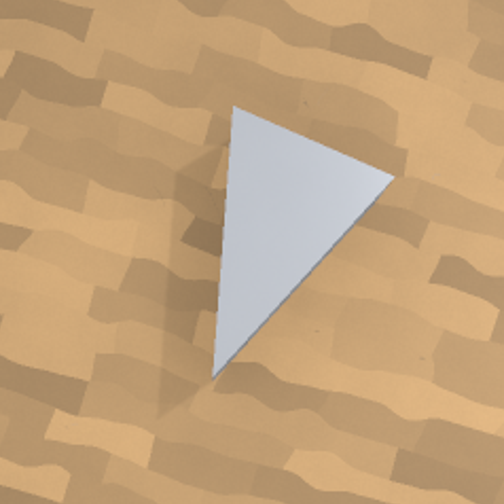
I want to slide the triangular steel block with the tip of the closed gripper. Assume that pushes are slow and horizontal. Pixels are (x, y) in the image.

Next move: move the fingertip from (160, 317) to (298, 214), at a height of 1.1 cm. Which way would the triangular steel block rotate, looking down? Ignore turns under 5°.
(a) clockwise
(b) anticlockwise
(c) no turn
b
